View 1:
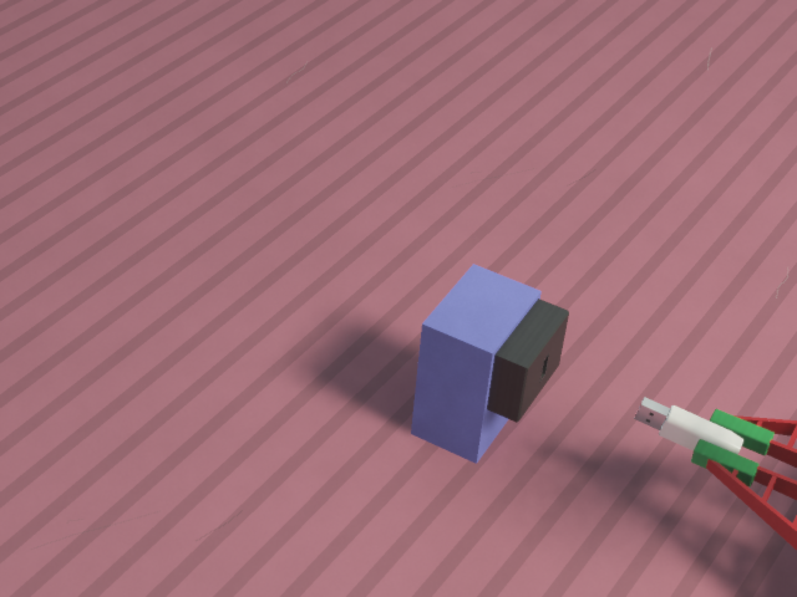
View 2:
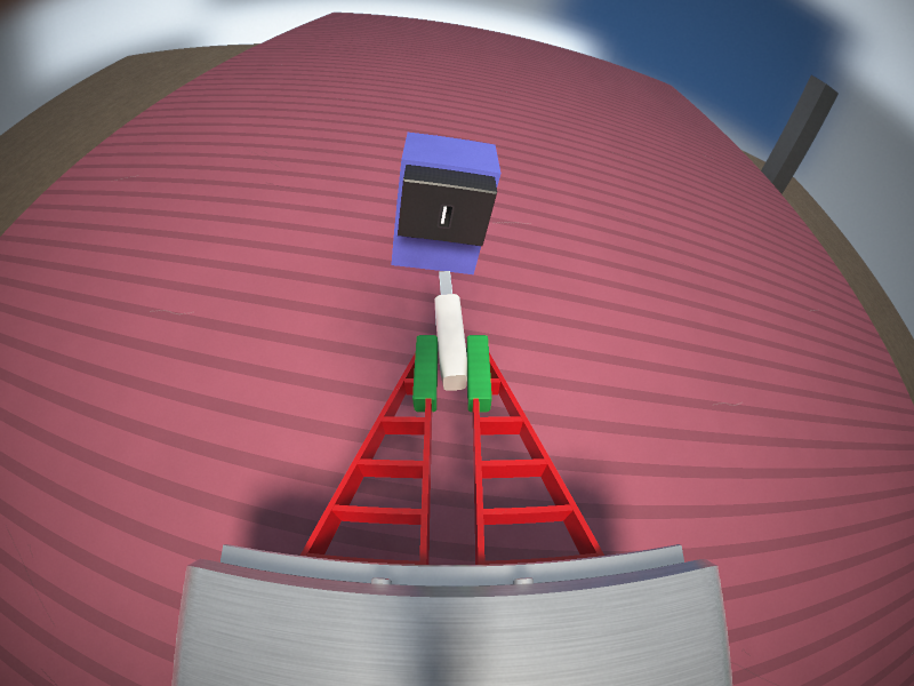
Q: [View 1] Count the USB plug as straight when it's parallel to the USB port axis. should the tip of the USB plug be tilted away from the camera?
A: yes
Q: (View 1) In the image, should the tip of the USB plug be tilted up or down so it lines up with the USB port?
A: down
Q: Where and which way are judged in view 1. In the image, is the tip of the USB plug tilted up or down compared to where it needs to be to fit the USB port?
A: up
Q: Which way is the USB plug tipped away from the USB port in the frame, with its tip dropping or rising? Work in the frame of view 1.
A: rising
